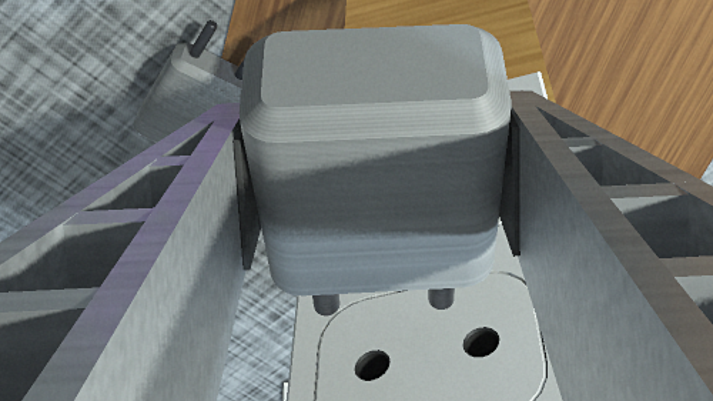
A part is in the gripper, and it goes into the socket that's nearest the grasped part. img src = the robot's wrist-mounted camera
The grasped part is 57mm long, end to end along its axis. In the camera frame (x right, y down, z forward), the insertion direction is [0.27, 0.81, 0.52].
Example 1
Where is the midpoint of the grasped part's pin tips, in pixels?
(384, 302)
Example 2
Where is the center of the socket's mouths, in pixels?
(426, 353)
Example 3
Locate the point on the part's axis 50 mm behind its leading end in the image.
(375, 99)
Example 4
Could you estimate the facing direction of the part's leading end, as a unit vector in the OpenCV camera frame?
[0.00, 0.70, 0.71]
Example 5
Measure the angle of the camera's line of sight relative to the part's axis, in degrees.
30 deg
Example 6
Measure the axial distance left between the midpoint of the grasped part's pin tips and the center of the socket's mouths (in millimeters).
10.2 mm
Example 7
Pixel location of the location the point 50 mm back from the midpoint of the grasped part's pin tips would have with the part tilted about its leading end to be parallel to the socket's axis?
(281, 57)
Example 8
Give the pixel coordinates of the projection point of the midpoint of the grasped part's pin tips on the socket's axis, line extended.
(410, 313)
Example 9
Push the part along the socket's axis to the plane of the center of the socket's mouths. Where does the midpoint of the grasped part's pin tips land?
(400, 342)
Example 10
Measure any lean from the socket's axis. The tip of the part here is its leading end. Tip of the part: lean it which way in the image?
Right
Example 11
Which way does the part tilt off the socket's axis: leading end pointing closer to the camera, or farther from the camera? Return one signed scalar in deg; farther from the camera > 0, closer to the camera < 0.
+17
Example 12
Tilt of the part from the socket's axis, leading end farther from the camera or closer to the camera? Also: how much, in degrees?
farther, 17 deg
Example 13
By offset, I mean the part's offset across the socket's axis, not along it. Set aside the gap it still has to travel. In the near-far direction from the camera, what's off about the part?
It's too far from the camera.
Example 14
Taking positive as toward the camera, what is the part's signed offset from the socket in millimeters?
-4.5 mm
